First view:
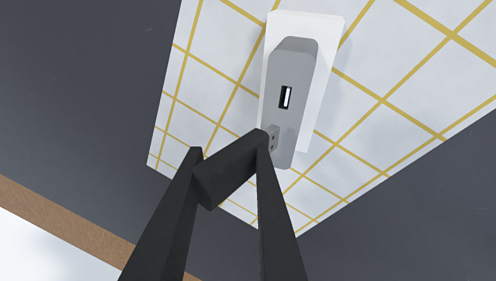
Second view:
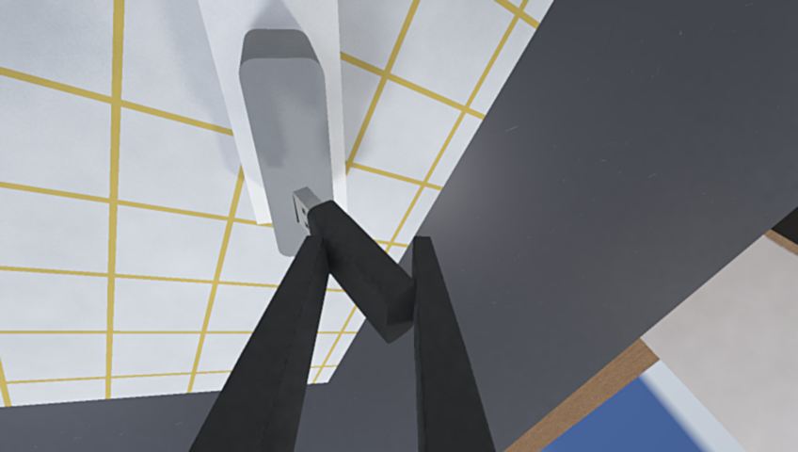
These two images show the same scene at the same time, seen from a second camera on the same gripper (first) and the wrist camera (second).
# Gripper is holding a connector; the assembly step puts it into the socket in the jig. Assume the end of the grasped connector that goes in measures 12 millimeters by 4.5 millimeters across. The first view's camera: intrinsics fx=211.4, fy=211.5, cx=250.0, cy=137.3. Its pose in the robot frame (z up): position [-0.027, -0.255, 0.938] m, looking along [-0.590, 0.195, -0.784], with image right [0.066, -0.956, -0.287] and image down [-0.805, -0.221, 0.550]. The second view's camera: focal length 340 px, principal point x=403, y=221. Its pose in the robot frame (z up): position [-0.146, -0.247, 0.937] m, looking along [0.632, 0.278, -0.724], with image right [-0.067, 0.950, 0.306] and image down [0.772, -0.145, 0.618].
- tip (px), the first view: x=275, y=135
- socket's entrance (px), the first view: x=284, y=97
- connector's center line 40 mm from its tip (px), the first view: x=215, y=180
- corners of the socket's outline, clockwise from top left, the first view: x=281, y=85, x=292, y=86, x=287, y=110, x=277, y=108
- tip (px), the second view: x=303, y=204
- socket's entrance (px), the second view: x=303, y=207
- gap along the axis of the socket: 16.1 mm
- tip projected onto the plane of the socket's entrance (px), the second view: x=298, y=175
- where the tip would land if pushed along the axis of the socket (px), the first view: x=280, y=119

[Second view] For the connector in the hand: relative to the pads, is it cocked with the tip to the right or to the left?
left

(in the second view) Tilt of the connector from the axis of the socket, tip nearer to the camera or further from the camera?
nearer

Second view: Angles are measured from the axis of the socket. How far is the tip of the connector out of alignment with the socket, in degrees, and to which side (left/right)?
21 degrees, left

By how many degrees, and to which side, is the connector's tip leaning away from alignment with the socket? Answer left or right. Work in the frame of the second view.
21 degrees, left

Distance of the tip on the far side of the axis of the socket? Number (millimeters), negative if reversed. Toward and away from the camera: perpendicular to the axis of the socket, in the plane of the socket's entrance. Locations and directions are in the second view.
-13.0

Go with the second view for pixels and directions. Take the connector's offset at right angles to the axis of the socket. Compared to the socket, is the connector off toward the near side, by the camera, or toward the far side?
Toward the near side, 13.0 mm.
